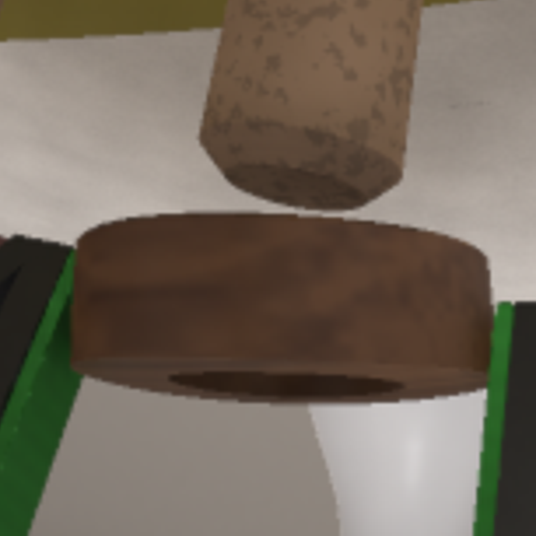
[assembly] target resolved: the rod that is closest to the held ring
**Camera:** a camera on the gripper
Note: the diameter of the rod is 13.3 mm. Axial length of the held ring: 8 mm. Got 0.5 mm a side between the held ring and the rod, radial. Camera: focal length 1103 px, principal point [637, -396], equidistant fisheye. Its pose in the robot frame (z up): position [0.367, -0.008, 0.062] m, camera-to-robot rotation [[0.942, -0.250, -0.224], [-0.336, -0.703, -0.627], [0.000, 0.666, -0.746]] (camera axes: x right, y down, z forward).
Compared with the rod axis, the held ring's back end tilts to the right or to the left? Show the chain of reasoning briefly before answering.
Leading end at [282, 263]
10 mm back along its center line: [288, 417]
If it were straight, that would be at [262, 414]
The difference has a component of 25.5 px to the right
At about 17.09 px/mm, that's 25.5 / 17.09 = 1.5 mm
Its back end leans asin(1.5 / 10) = 9° that way, so its leading end points to the left
So: Right
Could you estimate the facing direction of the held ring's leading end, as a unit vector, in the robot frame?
[-0.12, 0.09, -0.99]
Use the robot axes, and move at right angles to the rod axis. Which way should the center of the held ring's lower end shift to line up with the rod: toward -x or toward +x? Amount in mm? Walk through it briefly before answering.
Move to the right ≈ 0.1 mm, along [0.80, -0.61, 0.00]
Move away from the viewer ≈ -0.4 mm, along [-0.61, -0.80, 0.00]
x: 0.1 × 0.8 + -0.4 × -0.61 = 0.3 mm
So: +x, 0.3 mm
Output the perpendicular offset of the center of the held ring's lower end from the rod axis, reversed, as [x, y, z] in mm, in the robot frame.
[0.4, 0.3, 0.0]
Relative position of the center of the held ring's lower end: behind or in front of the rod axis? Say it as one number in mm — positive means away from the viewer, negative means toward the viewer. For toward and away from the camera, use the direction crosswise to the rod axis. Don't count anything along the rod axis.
+0.4
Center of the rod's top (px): [295, 189]
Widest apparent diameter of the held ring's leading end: 411 px
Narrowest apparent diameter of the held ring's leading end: 87 px
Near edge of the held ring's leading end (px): [289, 212]
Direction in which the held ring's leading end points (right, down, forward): [-0.14, -0.69, 0.71]
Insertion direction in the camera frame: [0.00, -0.67, 0.75]
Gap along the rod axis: 5.0 mm
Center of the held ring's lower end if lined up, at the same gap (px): [284, 262]
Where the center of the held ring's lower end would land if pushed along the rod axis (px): [293, 190]
